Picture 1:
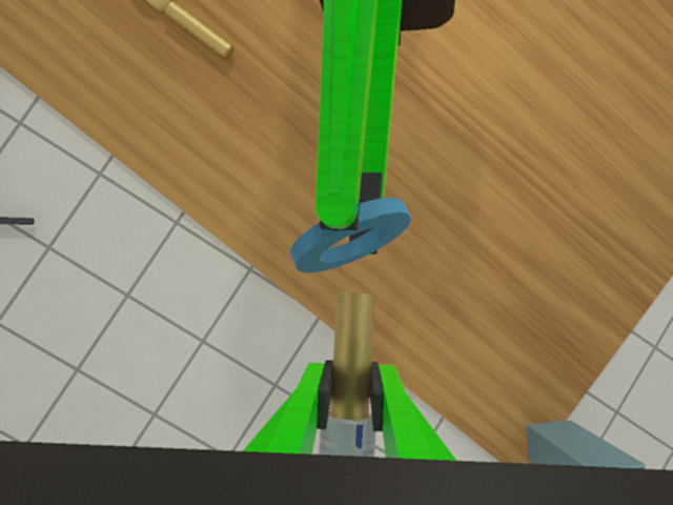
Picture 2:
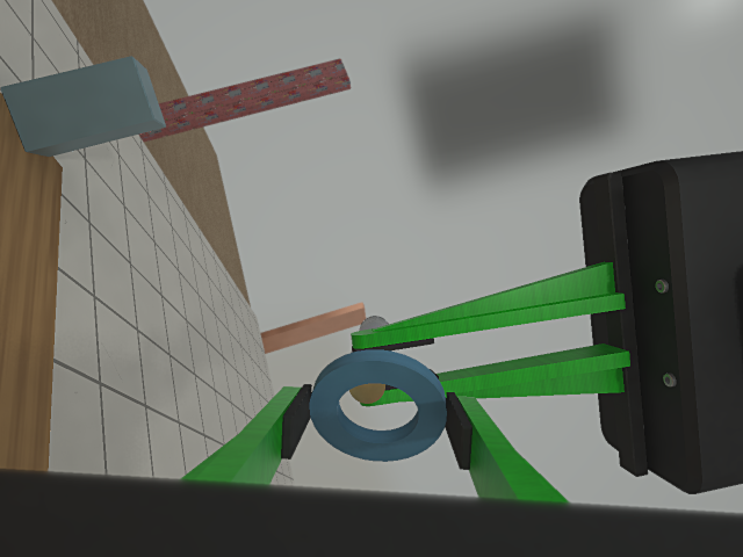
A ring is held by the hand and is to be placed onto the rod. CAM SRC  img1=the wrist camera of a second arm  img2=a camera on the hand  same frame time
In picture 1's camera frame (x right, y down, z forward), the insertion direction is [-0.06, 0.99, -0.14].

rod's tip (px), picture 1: [356, 294]
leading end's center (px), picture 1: [354, 245]
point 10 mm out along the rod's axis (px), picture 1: [358, 262]
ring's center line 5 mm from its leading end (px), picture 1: [348, 231]
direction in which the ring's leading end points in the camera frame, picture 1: [0.39, 0.89, -0.25]
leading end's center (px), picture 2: [378, 401]
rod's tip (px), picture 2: [366, 385]
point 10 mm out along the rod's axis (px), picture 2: [365, 394]
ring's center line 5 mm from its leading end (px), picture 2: [377, 414]
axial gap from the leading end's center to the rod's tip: 15 mm
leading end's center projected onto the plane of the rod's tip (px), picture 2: [379, 388]
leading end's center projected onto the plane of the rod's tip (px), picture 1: [351, 293]
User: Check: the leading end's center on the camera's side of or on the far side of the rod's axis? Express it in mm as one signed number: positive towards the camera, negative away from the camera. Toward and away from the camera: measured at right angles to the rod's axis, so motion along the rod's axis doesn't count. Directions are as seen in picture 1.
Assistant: 4
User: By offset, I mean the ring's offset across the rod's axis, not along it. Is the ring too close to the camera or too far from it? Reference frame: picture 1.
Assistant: Too close
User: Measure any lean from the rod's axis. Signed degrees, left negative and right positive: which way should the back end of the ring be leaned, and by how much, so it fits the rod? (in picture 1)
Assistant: +27°
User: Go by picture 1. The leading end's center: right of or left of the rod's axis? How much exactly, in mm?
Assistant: left, 1 mm
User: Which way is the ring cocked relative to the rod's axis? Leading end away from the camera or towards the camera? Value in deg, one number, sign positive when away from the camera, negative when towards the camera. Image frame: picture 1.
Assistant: -8
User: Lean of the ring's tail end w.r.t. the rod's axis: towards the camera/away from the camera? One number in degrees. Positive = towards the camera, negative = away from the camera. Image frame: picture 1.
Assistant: -8
